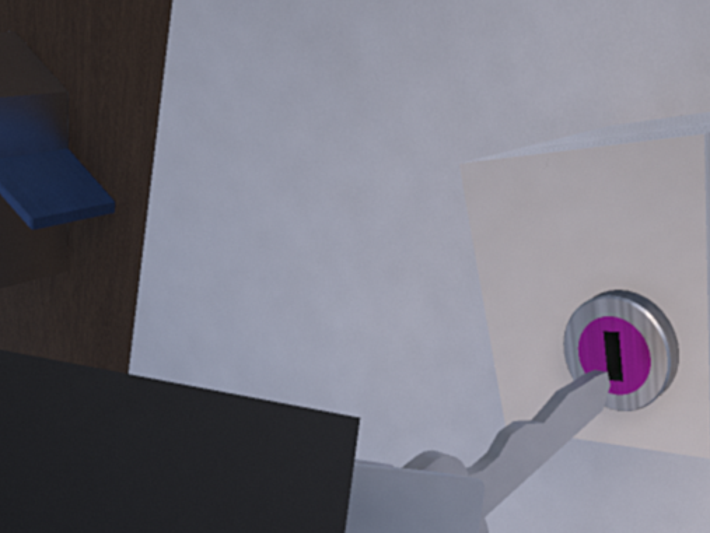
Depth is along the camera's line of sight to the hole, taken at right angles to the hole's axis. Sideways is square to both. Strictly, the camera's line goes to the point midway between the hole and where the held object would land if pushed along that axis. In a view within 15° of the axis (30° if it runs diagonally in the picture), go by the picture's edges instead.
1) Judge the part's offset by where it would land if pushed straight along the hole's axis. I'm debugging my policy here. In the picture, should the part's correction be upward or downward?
Upward

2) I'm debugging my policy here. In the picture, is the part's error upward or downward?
Downward

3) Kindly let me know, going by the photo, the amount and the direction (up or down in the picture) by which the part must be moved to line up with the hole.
Up, 1.8 mm

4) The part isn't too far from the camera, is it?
No, it isn't.

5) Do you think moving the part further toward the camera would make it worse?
Yes

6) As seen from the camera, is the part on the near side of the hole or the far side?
near

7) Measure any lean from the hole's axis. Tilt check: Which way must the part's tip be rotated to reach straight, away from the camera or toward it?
The tip must be rotated 12° away from the camera.

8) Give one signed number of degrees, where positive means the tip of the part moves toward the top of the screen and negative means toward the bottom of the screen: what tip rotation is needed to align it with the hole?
-3

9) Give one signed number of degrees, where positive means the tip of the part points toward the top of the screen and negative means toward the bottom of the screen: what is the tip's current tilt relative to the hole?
3

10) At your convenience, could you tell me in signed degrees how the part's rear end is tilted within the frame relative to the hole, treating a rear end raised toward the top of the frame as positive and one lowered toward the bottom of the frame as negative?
-3°
